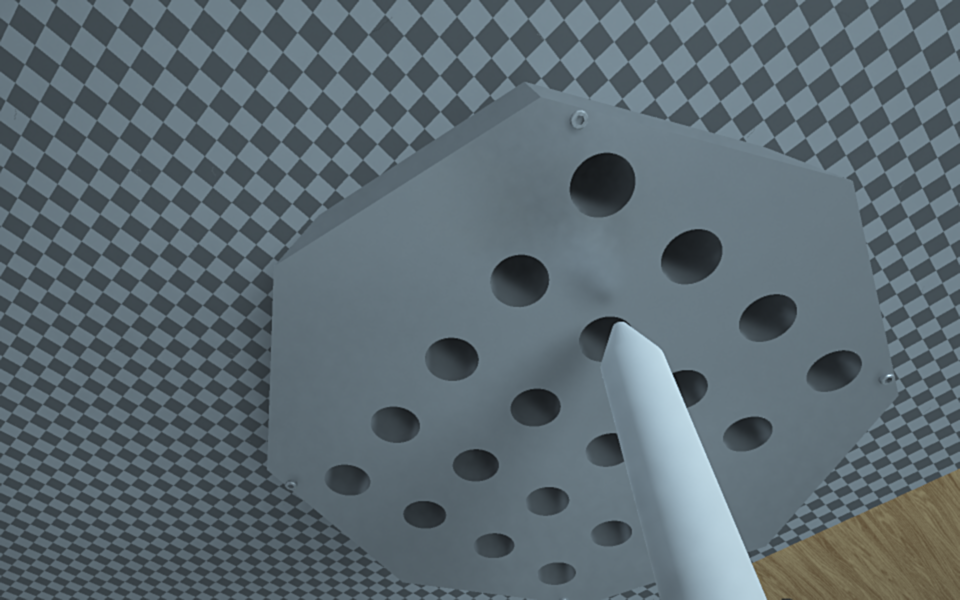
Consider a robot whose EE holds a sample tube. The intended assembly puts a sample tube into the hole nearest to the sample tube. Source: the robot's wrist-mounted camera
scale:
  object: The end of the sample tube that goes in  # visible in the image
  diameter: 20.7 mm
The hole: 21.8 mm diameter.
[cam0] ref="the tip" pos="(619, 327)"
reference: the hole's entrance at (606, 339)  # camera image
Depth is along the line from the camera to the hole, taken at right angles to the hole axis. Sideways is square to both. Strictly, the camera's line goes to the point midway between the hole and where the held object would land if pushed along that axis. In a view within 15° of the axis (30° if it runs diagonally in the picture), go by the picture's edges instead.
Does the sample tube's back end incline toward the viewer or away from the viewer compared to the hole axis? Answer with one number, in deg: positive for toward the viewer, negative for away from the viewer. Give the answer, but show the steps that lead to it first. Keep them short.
If it were straight, the sample tube would be seen about 36° from end-on
It's seen about 43° from end-on
Its back end leans 43 - 36 = 7° away from the viewer, so its tip points toward the viewer
Answer: -7

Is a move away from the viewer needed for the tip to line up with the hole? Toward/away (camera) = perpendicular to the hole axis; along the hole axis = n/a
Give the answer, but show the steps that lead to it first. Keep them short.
Tip at (619, 327), hole at (606, 339)
Gap along the axis ≈ 11.0 mm
Pushed straight in, it lands at (612, 311)
Its miss has a component of 23.5 px toward the viewer
Scale that way ≈ 2.11 px/mm
Offset = 23.5 / 2.11 = 11.1 mm
Answer: yes

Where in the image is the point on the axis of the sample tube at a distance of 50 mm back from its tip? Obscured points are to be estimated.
(659, 445)

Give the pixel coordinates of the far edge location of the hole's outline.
(615, 359)

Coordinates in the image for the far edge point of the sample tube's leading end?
(622, 332)

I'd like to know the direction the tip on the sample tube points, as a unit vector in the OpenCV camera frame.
[0.02, -0.61, 0.79]

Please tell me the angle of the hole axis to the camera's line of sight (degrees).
37°

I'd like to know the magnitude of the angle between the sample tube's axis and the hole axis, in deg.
8°
